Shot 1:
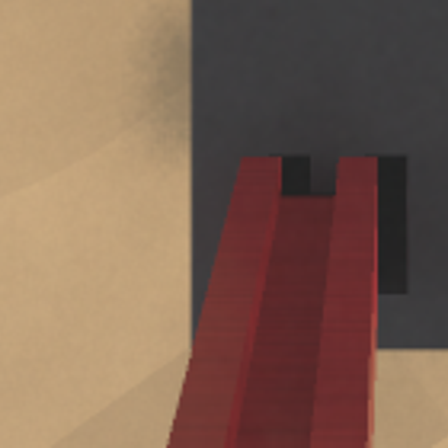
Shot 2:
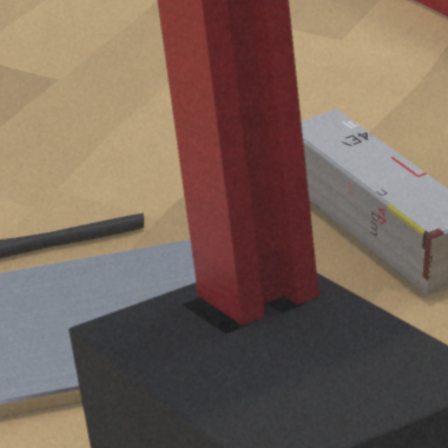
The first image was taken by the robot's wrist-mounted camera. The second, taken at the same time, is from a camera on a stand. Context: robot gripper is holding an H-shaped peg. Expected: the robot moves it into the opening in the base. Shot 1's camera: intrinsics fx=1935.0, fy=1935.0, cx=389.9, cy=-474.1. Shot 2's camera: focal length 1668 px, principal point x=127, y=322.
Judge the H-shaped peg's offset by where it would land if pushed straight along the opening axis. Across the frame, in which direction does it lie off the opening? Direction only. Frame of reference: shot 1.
left

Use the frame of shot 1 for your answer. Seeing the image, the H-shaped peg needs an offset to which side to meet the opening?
The right

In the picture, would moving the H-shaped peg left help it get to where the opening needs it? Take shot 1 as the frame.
No
